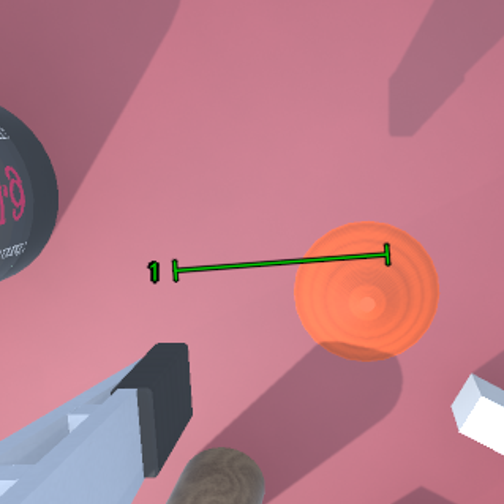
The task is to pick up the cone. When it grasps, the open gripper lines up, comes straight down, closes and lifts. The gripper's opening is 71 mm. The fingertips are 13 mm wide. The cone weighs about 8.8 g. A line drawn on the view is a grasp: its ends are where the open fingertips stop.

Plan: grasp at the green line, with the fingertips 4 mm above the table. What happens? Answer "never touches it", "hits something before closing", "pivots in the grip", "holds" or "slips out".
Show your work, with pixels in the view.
Open fingertips: (175, 270) and (387, 254)
Way in: a finger hits the cone at (391, 278).
Answer: hits something before closing
